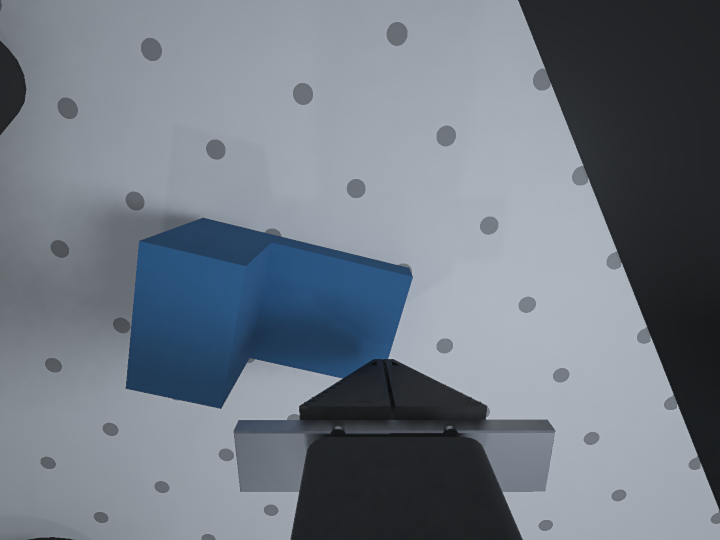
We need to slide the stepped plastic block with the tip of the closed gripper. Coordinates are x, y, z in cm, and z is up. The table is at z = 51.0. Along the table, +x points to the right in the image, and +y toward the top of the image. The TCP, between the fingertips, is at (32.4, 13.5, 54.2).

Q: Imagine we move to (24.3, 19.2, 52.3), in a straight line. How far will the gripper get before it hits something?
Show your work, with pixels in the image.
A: Path of the gripper's tip: (383, 369) to (205, 236)
Height above the table: 3.2 cm to 1.3 cm
After 4.3 cm, a finger hits the stepped plastic block at (237, 314).
Answer: About 4.3 cm

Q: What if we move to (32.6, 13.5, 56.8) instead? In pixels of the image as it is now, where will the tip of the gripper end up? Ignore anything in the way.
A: (392, 405)

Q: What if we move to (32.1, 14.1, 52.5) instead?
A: (375, 340)

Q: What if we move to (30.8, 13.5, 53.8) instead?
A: (347, 364)

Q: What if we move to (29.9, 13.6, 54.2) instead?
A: (327, 367)

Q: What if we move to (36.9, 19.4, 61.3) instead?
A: (607, 305)

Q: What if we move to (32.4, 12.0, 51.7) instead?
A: (380, 370)

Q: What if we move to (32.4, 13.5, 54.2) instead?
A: (383, 369)
